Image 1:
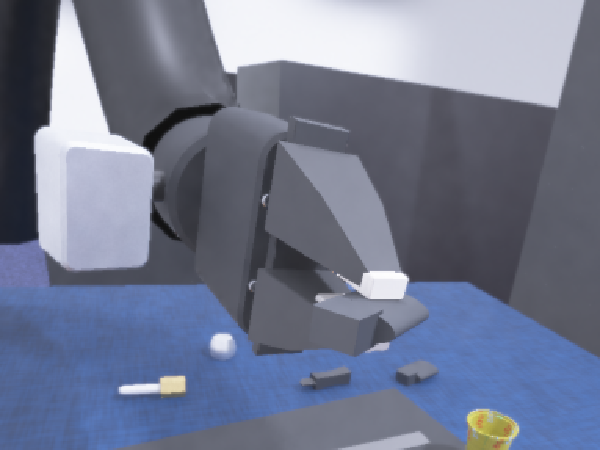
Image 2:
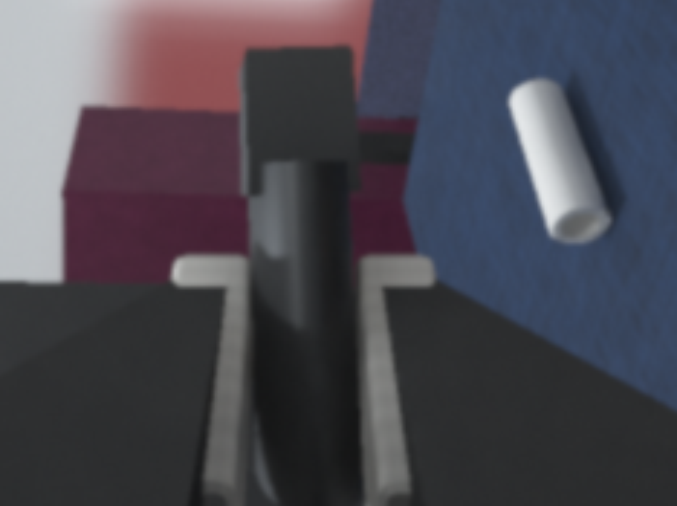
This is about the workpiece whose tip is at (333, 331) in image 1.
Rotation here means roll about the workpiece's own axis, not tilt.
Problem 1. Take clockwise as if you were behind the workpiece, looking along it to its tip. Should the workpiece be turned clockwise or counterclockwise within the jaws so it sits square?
counterclockwise
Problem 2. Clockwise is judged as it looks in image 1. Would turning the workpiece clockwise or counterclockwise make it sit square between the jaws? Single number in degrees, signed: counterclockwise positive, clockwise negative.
-5.5
